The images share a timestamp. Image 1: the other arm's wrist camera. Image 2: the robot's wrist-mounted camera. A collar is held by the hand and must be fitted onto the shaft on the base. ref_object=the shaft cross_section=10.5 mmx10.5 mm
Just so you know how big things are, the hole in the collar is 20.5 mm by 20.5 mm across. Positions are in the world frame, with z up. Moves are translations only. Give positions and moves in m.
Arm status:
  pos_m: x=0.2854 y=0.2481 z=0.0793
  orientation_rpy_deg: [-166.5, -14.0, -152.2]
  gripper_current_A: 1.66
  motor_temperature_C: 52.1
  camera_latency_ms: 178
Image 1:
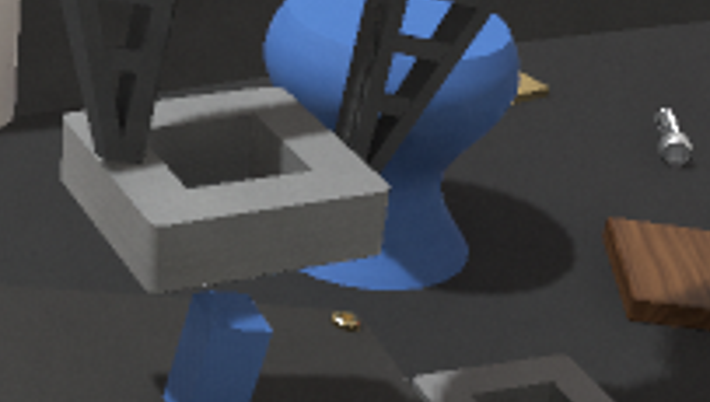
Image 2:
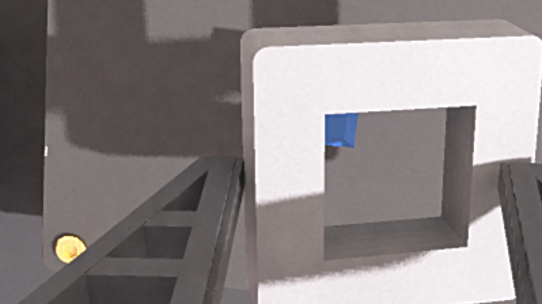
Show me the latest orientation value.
[-166.5, -14.0, -152.2]
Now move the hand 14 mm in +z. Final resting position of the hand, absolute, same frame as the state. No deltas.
x=0.2854 y=0.2481 z=0.0933
